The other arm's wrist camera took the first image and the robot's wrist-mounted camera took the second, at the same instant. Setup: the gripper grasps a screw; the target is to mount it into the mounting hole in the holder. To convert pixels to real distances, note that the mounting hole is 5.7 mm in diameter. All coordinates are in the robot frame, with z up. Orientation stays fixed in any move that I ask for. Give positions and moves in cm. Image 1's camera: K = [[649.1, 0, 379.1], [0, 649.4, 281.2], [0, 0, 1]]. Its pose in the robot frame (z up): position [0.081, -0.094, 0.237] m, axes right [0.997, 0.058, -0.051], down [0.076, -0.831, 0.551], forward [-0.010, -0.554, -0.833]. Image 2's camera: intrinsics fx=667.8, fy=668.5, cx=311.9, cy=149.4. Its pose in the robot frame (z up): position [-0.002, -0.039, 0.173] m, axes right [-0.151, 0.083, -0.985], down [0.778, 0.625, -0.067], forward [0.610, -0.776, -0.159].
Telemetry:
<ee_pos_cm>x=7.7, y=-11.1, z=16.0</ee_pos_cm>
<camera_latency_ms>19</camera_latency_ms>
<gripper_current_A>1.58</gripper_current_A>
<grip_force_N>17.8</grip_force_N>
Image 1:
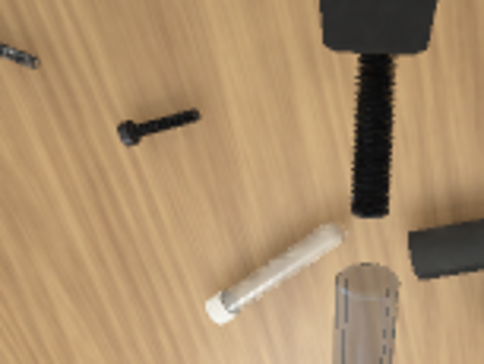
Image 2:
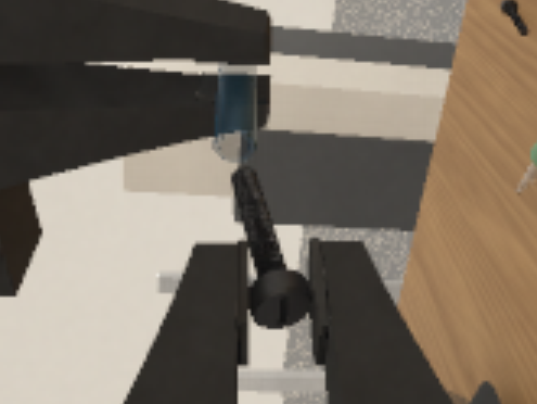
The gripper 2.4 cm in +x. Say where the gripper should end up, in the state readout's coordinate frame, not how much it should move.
x=10.1, y=-11.1, z=16.0

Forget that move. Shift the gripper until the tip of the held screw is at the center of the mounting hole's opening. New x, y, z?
x=7.7, y=-12.0, z=16.2

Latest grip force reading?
17.8 N
